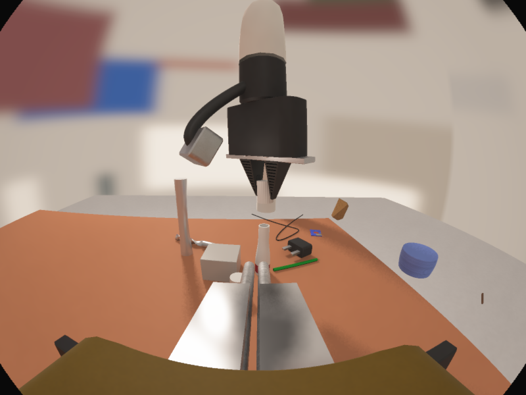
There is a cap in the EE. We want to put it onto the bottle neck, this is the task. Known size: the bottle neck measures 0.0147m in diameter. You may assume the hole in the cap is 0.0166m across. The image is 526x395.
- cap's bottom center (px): (265, 202)
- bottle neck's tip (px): (264, 225)
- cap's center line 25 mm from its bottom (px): (264, 182)
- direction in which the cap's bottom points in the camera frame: [0.03, 0.98, 0.17]
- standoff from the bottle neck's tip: 32.2 mm
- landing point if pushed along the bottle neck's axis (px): (264, 225)
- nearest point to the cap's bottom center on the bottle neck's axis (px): (265, 202)

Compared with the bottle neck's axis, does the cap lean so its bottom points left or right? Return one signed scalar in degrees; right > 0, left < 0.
4

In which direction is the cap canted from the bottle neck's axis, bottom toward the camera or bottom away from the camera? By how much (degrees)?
toward, 4°

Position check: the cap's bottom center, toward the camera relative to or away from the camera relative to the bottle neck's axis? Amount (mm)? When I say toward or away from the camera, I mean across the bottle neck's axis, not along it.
Hard to tell from this view: somewhere between 12.0 mm toward and 3.0 mm away. I'd look again from closer, or from another side.
